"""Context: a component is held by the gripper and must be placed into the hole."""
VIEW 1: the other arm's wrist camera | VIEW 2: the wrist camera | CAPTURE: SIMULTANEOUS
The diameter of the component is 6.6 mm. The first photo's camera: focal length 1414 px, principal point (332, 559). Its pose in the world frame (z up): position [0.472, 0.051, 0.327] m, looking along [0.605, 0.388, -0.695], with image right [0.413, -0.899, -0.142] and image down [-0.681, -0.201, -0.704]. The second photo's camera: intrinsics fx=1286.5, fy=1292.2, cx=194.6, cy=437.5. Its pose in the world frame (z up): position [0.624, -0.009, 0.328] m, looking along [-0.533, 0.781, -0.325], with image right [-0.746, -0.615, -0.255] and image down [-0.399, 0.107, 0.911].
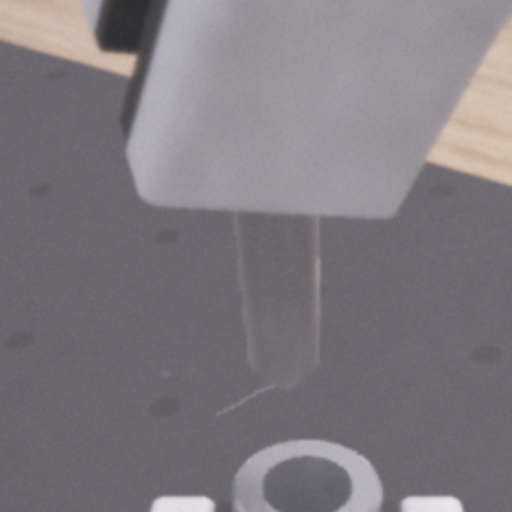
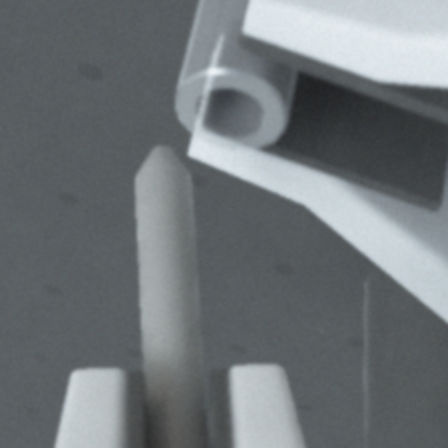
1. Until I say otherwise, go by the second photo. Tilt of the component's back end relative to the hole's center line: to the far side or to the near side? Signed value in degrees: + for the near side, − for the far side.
-3

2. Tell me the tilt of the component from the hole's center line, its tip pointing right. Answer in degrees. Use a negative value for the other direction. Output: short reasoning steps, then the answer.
Tip at (161, 151)
30 mm back along its center line: (174, 383)
If it were straight, that would be at (106, 367)
The difference has a component of 69.9 px right
At about 9.3 px/mm, that's 69.9 / 9.3 = 7.5 mm
Its back end leans asin(7.5 / 30) = 14° that way, so its tip points left
Answer: -14

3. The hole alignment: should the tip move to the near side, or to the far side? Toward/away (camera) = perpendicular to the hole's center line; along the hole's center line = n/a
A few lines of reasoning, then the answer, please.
The second photo: tip at (161, 151), hole at (230, 113)
The first photo: tip at (285, 379), hole at (307, 486)
Let g be the gap along the axis, d the offset away from the second photo's camera, and s the offset to the right in the second photo
s ≈ -6.8 mm
In the second photo it looks 6.0 mm out along the axis: 0.75 g + 0.66 d + 0.02 s = 6.0
In the first photo it looks -2.0 mm across the axis (right is positive): -0.99 d + 0.12 s = -2.0
Solving: g = 7.1 mm, d = 1.2 mm
Answer: near side

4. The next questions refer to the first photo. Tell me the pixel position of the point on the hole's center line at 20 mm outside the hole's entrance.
(307, 308)

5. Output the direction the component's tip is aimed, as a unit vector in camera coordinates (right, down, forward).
[0.01, 0.48, 0.88]

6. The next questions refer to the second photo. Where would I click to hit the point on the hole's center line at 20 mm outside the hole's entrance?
(199, 247)

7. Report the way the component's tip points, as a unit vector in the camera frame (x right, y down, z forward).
[-0.06, -0.92, 0.39]

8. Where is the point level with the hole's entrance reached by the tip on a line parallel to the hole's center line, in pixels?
(173, 105)

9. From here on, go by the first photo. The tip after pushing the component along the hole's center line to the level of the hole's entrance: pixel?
(286, 438)
